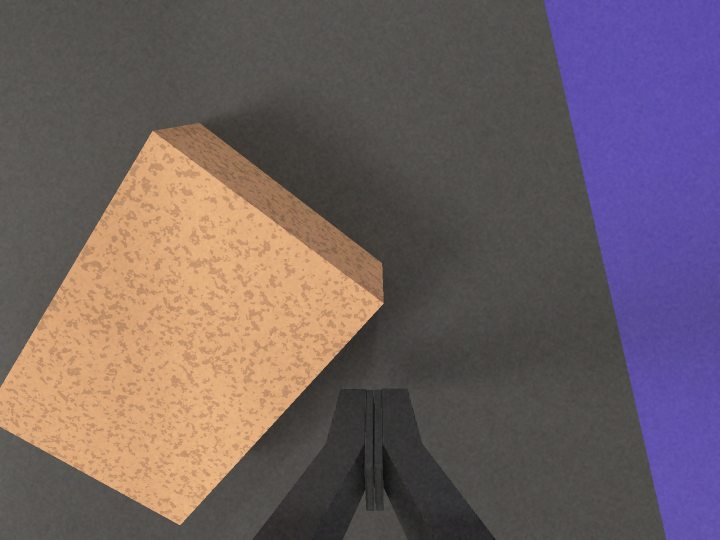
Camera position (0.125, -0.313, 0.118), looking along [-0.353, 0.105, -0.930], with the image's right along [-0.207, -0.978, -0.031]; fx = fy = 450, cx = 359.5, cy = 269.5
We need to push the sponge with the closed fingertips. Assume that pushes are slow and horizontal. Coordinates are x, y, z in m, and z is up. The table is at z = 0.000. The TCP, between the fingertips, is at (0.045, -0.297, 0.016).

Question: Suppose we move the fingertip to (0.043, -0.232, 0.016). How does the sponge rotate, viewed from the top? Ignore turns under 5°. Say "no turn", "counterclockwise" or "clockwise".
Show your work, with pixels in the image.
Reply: The push goes from (374, 409) to (159, 445).
In the image, it goes mostly left.
The center of mass is at (189, 337). Projected to the push's height, it's at (184, 343).
The push's line passes below the center of mass.
Pushing left, below the center of mass, turns it clockwise.
Answer: clockwise

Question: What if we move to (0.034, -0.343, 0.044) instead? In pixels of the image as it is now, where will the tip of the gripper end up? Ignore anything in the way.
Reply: (593, 499)

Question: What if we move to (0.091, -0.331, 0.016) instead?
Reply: (481, 229)

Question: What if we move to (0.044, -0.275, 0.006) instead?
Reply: (304, 402)
